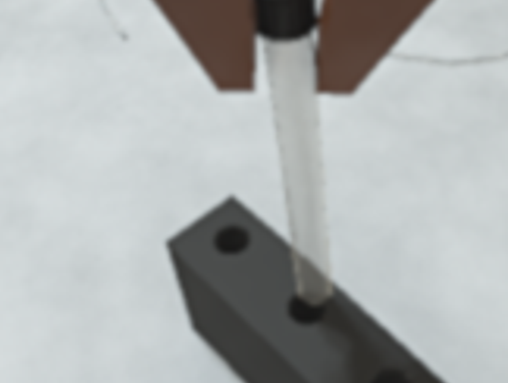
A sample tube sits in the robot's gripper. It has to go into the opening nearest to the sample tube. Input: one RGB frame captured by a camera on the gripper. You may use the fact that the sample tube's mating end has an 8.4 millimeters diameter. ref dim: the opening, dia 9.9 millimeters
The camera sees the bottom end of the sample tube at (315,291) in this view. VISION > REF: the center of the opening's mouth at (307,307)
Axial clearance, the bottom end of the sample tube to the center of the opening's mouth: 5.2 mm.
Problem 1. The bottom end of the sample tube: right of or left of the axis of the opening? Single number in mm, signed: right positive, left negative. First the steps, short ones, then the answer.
Tip at (315,291), opening at (307,307)
Gap along the axis ≈ 5.2 mm
Pushed straight in, it lands at (315,302)
Its miss has a component of 8.2 px right
Scale that way ≈ 3.87 px/mm
Offset = 8.2 / 3.87 = 2.1 mm
=> 2.1
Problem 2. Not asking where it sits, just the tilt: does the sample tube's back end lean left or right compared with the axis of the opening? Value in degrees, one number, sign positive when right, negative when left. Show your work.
Tip at (315,291)
50 mm back along its center line: (301,153)
If it were straight, that would be at (313,152)
The difference has a component of 12.1 px left
At about 5.15 px/mm, that's 12.1 / 5.15 = 2.3 mm
Its back end leans asin(2.3 / 50) = 3° that way, so its tip points right
=> -3
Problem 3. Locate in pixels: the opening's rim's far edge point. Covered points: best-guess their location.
(306,291)
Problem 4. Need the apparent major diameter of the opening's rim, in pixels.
38 px
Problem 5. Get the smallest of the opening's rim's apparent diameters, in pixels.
32 px
